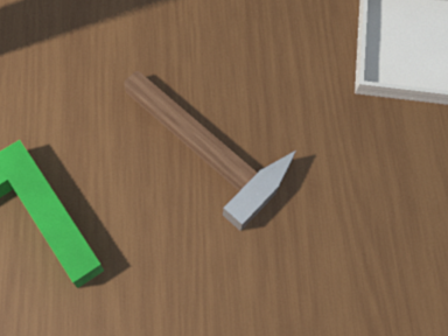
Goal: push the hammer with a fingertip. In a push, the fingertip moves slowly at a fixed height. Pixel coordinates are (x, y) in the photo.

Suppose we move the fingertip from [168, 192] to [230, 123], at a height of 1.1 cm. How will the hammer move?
It slides, and turns clockwise by about 35° (seen from above).
